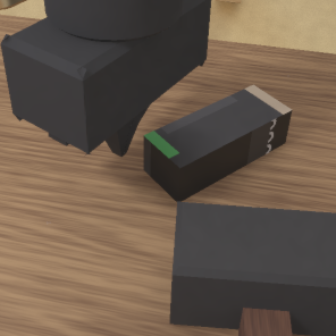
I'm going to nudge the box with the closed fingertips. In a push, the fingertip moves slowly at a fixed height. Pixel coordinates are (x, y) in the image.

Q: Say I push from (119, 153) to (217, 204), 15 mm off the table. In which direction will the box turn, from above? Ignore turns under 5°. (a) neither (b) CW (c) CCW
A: c
